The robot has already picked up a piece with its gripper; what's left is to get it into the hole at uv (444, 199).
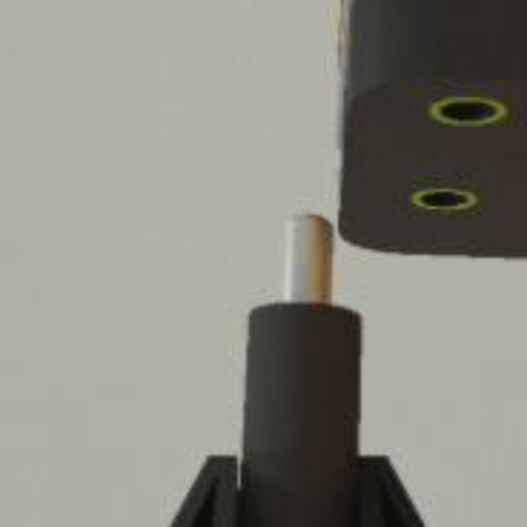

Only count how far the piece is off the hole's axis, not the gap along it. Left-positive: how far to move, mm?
-15.5 mm
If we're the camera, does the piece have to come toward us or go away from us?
away from us
